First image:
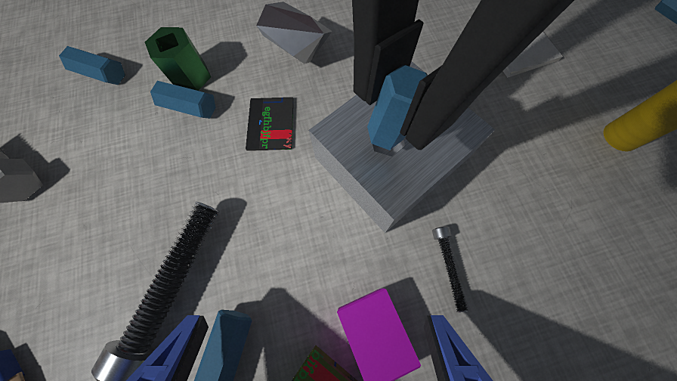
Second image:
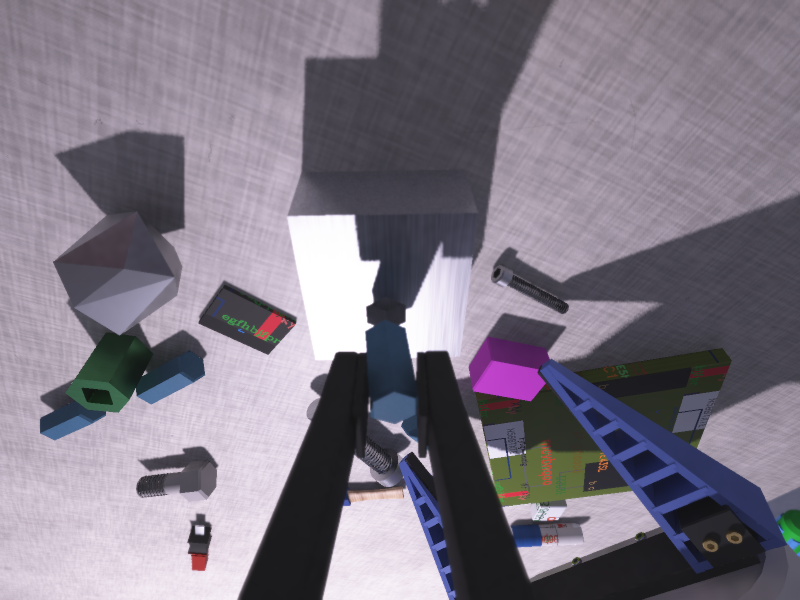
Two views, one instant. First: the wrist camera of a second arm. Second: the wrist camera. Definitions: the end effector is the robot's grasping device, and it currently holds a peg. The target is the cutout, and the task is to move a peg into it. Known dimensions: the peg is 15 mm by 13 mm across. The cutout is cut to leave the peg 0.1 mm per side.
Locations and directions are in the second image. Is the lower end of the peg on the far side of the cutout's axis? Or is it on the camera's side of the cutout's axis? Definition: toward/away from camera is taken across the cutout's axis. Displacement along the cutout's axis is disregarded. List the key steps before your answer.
The second image: tip at x=385, y=336, cutout at x=386, y=314
The first image: tip at x=384, y=134, cutout at x=387, y=140
Let g be the gap along the axis, d the offset away from the second image's camera, and s the offset to the right in the second image
s ≈ -0.3 mm
In the second image it looks 7.1 mm out along the axis: 0.69 g + 0.73 d = 7.1
In the first image it looks 2.0 mm out along the axis: 0.5 g - 0.72 d - 0.48 s = 2.0
Solving: g = 7.5 mm, d = 2.6 mm
So: Far side
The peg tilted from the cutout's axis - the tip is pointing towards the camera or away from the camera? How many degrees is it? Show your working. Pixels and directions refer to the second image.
If it were straight, the peg would be seen about 46° from end-on
It's seen about 41° from end-on
Its back end leans 46 - 41 = 5° towards the camera, so its tip points away from the camera
So: Away, 5 deg
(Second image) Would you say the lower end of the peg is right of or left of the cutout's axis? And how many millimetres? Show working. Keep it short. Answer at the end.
Tip at x=385, y=336, cutout at x=386, y=314
Gap along the axis ≈ 7.5 mm
Pushed straight in, it lands at x=385, y=320
Its miss has a component of 0.9 px left
Scale that way ≈ 3.01 px/mm
Offset = 0.9 / 3.01 = 0.3 mm
So: Left, 0.3 mm
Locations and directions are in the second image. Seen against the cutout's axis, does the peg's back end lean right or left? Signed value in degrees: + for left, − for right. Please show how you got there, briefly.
Tip at x=385, y=336
20 mm back along its center line: x=391, y=381
If it were straight, that would be at x=385, y=386
The difference has a component of 5.9 px right
At about 3.49 px/mm, that's 5.9 / 3.49 = 1.7 mm
Its back end leans asin(1.7 / 20) = 5° that way, so its tip points left
So: -5
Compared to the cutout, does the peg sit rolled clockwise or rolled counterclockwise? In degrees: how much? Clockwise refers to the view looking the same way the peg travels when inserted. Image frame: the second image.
0 deg
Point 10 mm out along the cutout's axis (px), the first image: x=391, y=127
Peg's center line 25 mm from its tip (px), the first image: x=405, y=93
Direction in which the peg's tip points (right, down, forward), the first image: [-0.10, 0.32, 0.94]
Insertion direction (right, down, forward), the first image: [0.03, 0.33, 0.94]
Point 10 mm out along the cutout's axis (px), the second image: x=386, y=336
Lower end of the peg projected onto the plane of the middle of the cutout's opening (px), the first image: x=382, y=143
